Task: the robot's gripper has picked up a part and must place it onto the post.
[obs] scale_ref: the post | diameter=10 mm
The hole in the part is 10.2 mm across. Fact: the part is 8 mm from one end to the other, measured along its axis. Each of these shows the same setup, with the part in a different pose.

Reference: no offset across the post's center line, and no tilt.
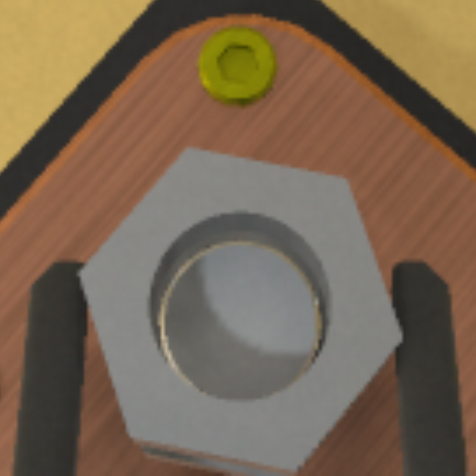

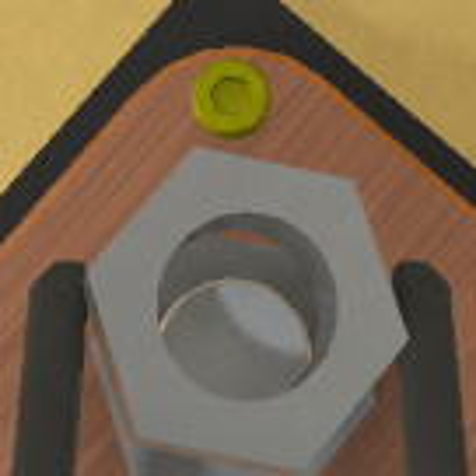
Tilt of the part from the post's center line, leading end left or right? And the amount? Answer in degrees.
left, 6°

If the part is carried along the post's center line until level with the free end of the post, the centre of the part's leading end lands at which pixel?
(233, 323)
